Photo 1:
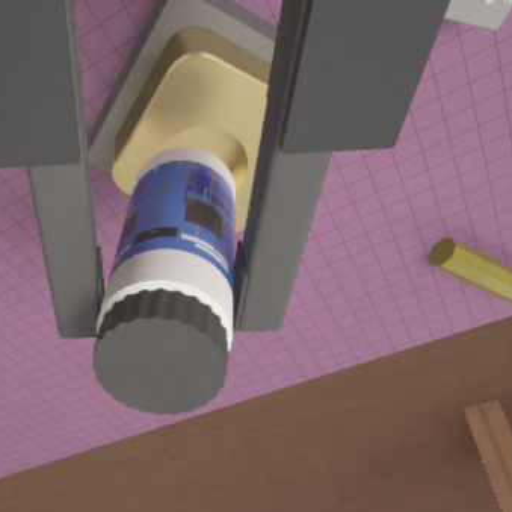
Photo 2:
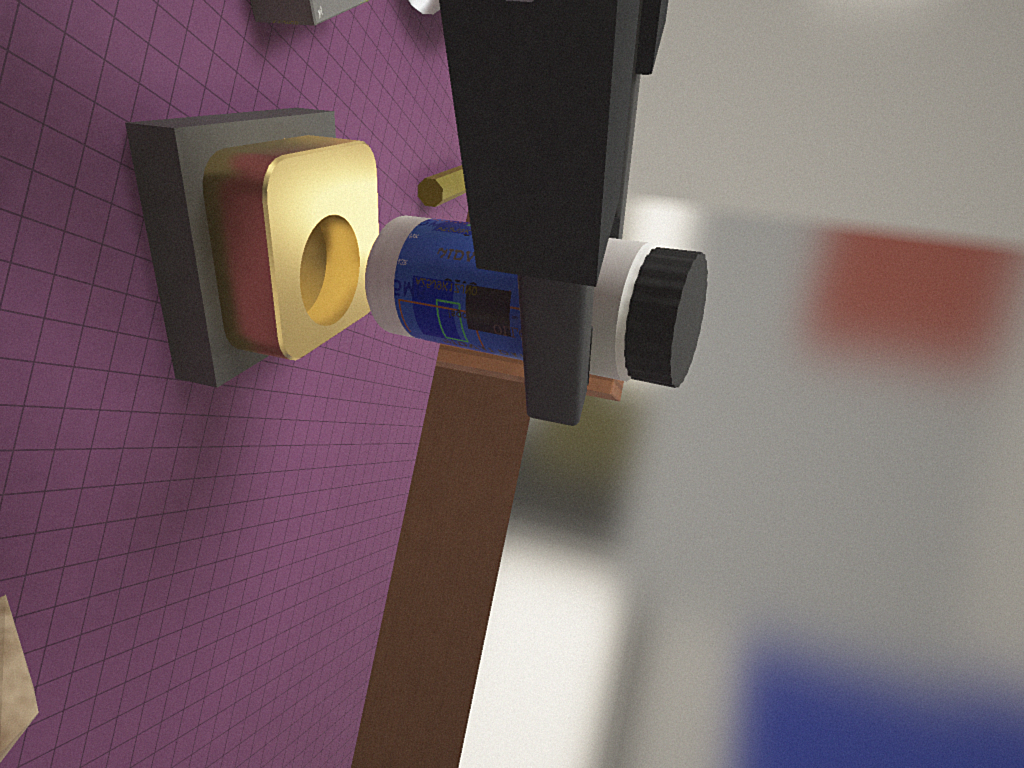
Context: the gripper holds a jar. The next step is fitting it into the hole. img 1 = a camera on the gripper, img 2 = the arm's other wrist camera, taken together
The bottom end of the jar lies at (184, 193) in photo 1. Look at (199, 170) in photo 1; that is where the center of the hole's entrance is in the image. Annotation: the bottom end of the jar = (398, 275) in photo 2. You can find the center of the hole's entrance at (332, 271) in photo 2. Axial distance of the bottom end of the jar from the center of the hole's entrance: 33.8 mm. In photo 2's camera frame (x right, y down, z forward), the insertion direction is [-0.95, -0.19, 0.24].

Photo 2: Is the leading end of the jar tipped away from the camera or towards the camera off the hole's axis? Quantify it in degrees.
11 deg away
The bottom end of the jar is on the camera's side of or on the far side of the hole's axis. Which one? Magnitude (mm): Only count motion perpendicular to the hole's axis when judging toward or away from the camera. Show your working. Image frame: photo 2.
Photo 2: leading end at (398, 275), hole at (332, 271)
Photo 1: leading end at (184, 193), hole at (199, 170)
Let g be the gap along the axis, d the offset away from photo 2's camera, and s the offset downward in photo 2
s ≈ -2.3 mm
In photo 2 it looks 20.9 mm out along the axis: 0.86 g + 0.51 d = 20.9
In photo 1 it looks -6.5 mm across the axis (right is positive): 0.53 d - 0.85 s = -6.5
Solving: g = 33.8 mm, d = -16.0 mm
Answer: 16.0 mm to the camera's side
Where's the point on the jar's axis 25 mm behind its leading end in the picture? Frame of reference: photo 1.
(179, 229)
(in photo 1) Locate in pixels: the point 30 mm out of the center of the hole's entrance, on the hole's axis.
(204, 215)
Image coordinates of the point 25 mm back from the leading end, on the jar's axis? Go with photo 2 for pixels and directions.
(464, 285)
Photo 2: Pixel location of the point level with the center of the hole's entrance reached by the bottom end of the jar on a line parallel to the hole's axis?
(308, 260)
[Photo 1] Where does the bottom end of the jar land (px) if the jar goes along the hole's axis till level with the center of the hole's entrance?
(180, 141)
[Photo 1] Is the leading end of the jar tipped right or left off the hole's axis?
Right
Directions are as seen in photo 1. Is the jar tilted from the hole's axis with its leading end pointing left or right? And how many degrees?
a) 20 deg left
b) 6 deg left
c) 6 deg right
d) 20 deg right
c
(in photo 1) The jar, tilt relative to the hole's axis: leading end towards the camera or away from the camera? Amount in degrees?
9 deg away
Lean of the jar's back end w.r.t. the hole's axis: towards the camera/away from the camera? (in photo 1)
Towards
